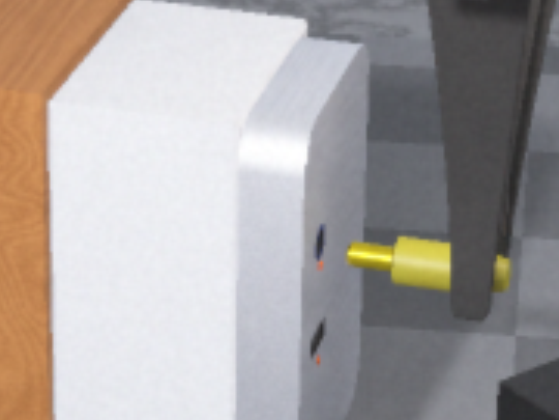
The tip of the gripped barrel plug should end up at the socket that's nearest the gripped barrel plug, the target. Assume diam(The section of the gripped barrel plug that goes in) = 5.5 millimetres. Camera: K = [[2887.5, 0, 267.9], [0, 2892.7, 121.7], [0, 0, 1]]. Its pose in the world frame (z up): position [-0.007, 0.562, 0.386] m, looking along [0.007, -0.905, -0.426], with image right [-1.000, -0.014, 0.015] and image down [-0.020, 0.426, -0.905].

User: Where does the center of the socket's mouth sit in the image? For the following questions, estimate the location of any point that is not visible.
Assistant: [320, 242]
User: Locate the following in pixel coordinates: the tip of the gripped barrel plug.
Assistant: [348, 253]
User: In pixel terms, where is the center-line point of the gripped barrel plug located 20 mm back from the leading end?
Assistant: [437, 265]
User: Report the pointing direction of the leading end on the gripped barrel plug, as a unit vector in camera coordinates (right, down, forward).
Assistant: [-0.96, -0.13, 0.23]
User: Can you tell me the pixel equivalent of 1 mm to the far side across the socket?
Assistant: 1.0
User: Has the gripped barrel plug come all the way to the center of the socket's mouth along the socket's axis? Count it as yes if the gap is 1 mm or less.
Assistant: no
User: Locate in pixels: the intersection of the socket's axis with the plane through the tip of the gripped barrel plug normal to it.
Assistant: [351, 246]
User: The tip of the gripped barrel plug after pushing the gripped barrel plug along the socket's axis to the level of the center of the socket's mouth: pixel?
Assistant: [316, 248]
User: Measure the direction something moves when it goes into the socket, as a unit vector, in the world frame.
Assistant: [0.97, -0.25, 0.00]
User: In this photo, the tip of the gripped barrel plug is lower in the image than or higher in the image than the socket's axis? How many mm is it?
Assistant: 1.5 mm lower
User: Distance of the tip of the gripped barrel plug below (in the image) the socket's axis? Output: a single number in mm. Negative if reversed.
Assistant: 1.5
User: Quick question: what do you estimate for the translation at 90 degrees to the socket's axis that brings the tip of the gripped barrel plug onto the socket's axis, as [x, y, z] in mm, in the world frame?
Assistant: [-0.8, -3.2, -0.1]
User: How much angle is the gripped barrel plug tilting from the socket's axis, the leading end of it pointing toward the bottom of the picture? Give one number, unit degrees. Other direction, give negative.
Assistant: 0
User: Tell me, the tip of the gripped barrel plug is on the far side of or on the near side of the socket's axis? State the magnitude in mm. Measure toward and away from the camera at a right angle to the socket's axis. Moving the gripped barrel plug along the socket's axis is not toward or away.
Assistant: Hard to tell from this view: somewhere between 5.0 mm to the near side and 9.0 mm to the far side. A closer look or another angle would help.
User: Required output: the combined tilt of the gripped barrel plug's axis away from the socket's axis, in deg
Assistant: 0
